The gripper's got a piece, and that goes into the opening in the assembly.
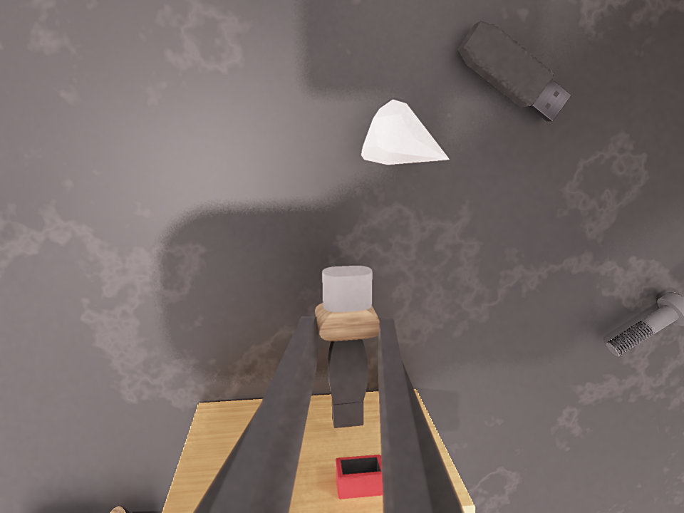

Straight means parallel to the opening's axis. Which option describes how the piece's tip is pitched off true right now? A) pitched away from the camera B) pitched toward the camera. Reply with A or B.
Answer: A
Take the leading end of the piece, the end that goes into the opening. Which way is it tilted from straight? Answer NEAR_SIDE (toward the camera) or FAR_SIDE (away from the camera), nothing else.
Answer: FAR_SIDE
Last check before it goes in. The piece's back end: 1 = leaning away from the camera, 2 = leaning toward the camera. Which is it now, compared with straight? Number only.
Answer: 2
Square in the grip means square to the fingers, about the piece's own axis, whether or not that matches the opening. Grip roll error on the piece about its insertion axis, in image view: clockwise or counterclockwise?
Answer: counterclockwise
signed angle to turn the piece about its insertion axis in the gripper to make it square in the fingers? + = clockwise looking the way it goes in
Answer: +11°
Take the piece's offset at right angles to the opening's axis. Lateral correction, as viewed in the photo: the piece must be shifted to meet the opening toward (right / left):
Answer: Right
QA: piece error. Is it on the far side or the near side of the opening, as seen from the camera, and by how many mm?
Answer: Far side, 20.0 mm
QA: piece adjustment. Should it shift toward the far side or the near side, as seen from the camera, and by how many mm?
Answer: Near side, 20.0 mm
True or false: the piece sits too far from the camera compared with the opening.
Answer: True
